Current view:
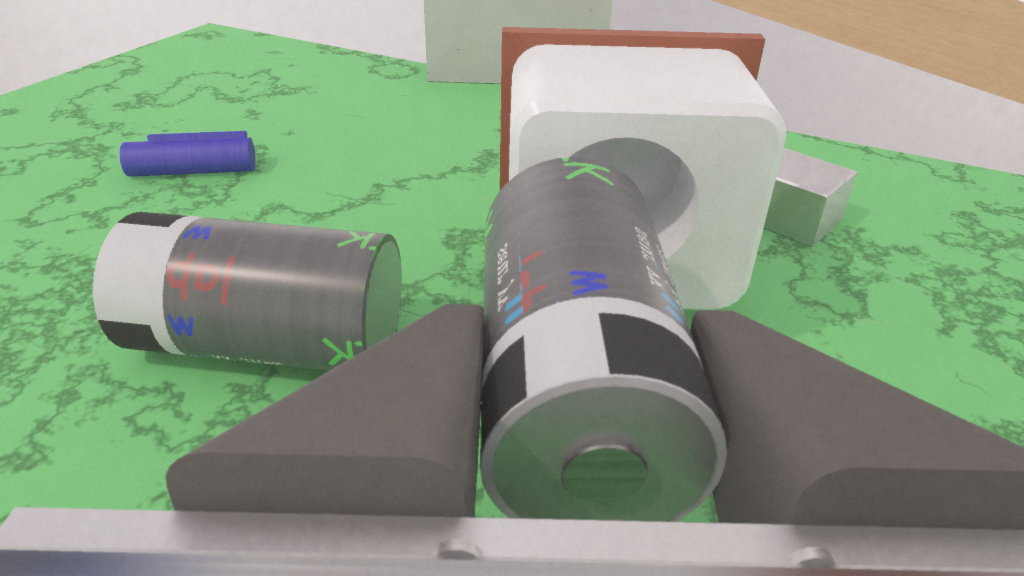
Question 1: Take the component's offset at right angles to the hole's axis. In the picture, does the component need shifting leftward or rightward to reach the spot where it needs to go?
It needs shifting rightward.
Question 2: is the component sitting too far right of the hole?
no
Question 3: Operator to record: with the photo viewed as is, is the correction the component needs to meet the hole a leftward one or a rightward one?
Rightward
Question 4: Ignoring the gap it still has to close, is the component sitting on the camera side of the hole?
Yes
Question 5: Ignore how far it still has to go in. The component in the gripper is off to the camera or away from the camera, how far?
To the camera, 4 mm.
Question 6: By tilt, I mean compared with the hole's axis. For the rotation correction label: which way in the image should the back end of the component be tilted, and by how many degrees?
Left, 2°
